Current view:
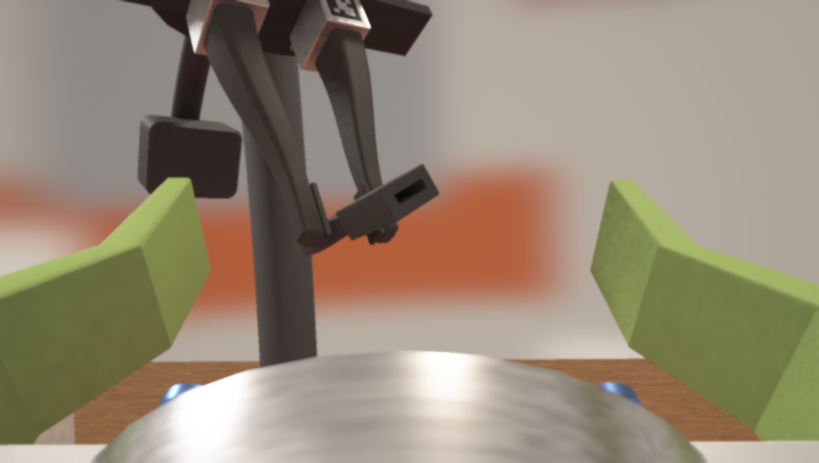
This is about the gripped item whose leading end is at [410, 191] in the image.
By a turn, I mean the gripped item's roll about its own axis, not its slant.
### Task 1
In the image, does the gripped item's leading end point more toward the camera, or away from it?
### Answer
toward
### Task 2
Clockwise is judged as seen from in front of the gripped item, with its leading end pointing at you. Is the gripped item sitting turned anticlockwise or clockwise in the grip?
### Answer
anticlockwise
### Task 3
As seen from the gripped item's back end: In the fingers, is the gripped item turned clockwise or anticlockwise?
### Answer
clockwise
